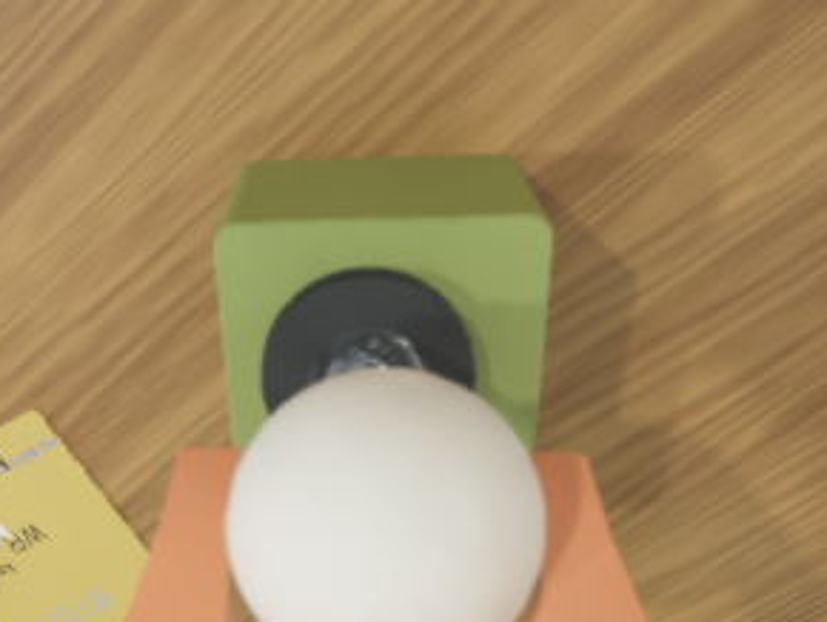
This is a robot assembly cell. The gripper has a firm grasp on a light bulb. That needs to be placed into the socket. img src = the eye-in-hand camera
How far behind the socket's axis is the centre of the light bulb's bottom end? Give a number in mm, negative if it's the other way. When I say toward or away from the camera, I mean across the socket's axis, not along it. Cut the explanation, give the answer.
-2.8
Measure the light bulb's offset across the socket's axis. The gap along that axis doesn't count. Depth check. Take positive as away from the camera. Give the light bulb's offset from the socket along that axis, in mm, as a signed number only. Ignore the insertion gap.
-2.8
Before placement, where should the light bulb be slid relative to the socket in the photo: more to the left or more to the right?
It should be slid more to the left.
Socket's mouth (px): (367, 382)
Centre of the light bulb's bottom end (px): (377, 384)
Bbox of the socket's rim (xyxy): [310, 327, 425, 432]
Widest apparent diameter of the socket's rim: 116 px
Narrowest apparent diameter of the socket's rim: 105 px
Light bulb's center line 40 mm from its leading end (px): (387, 574)
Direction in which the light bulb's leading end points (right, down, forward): [0.02, -0.57, 0.82]
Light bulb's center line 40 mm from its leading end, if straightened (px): (388, 575)
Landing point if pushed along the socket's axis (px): (376, 362)
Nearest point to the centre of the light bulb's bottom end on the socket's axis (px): (368, 404)
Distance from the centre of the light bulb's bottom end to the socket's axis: 3.1 mm
